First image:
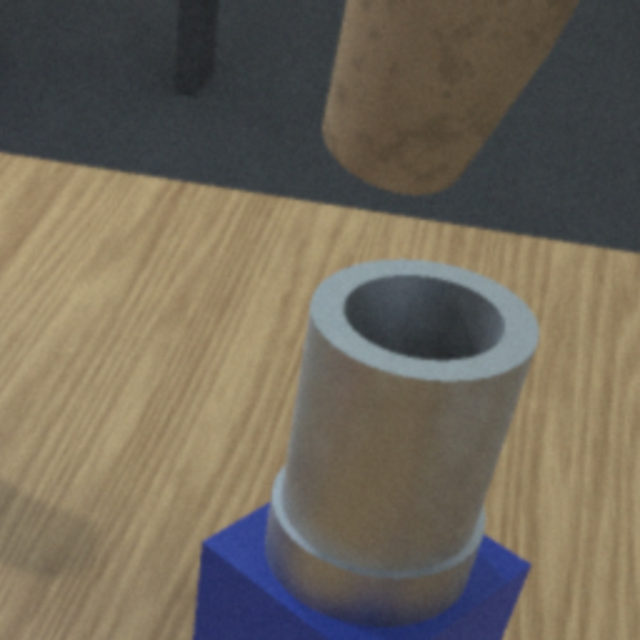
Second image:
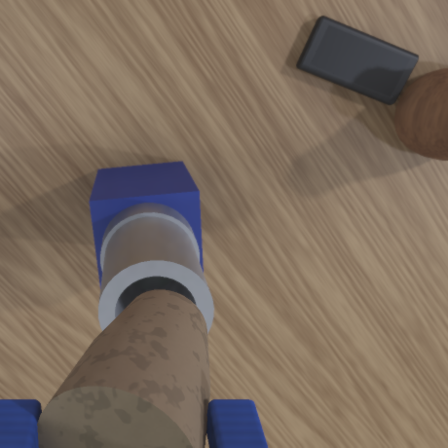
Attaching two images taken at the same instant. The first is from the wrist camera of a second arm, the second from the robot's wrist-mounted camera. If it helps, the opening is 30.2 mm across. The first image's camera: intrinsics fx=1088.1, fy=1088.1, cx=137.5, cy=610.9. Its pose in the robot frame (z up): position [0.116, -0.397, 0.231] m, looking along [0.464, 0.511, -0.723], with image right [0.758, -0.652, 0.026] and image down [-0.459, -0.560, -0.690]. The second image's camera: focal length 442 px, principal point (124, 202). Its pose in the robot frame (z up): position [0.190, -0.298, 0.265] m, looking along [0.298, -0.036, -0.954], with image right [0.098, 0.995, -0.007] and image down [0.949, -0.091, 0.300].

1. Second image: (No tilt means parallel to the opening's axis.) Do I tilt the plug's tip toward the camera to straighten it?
Yes.
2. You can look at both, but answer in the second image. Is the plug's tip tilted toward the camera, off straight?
No.
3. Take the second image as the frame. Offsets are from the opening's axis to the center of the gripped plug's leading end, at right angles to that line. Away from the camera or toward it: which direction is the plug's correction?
Away from the camera.
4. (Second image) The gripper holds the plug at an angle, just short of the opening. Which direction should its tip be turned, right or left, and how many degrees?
Left, 16 degrees
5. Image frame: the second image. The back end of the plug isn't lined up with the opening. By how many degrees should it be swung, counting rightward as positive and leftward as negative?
+16°
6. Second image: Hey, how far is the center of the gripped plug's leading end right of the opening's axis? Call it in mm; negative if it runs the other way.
2.3
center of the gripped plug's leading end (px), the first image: (393, 143)
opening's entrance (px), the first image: (423, 315)
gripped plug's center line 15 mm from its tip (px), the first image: (431, 55)
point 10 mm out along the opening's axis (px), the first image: (435, 267)
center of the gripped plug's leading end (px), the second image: (165, 327)
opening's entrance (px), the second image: (155, 313)
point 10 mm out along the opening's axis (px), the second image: (157, 328)
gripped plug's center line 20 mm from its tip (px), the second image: (147, 372)
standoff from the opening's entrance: 36.6 mm
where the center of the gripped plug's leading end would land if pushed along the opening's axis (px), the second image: (156, 269)
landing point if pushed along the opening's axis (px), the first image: (354, 344)
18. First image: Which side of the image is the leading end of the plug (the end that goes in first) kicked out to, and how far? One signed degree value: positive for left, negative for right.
12°
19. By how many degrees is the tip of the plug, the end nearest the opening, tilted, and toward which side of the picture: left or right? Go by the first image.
12° to the left
